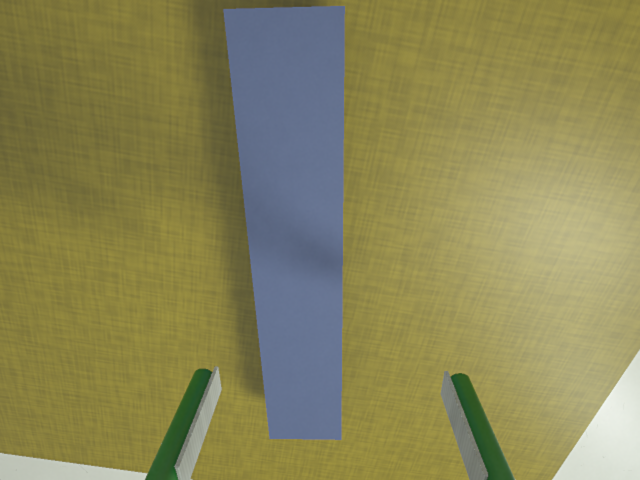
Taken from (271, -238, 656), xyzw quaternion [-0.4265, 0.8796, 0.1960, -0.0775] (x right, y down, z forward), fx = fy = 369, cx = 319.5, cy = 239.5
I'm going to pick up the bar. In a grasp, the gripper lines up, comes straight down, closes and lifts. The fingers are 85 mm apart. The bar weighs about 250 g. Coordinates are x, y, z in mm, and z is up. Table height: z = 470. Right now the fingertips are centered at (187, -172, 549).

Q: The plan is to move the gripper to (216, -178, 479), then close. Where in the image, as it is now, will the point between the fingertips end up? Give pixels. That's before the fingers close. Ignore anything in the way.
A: (307, 240)

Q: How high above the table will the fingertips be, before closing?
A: 9 mm

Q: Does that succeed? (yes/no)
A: yes

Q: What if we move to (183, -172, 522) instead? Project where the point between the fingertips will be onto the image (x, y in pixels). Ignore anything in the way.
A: (336, 338)

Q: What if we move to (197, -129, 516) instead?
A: (248, 355)

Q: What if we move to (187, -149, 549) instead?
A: (286, 405)
